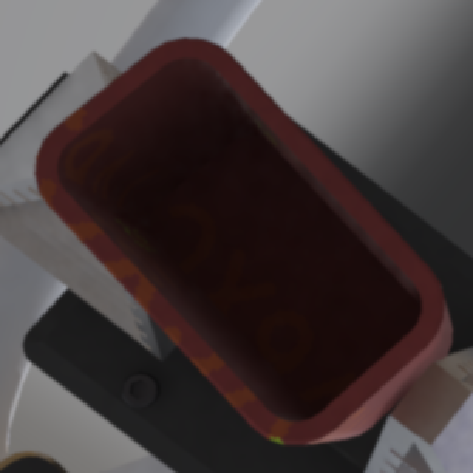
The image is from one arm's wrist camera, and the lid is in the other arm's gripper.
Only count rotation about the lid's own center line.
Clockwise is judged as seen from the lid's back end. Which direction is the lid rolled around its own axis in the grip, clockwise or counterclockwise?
counterclockwise
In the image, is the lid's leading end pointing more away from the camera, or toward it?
toward
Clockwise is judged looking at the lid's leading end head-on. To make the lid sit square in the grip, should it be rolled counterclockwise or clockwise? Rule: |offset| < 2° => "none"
counterclockwise
